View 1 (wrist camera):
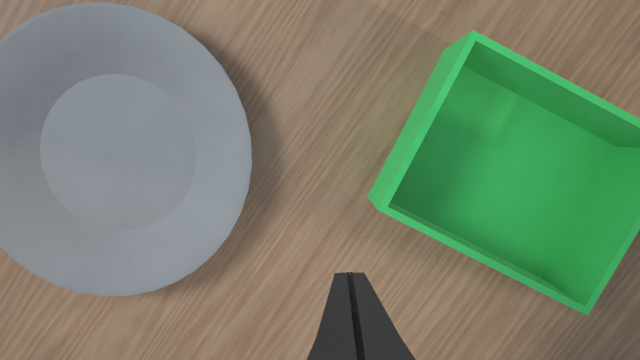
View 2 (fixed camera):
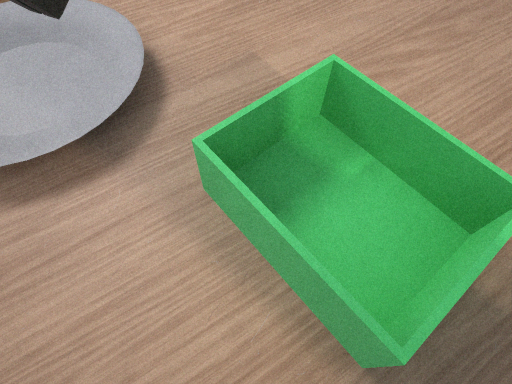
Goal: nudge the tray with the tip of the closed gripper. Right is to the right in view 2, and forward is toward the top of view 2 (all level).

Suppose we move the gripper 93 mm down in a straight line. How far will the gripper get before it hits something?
All the way
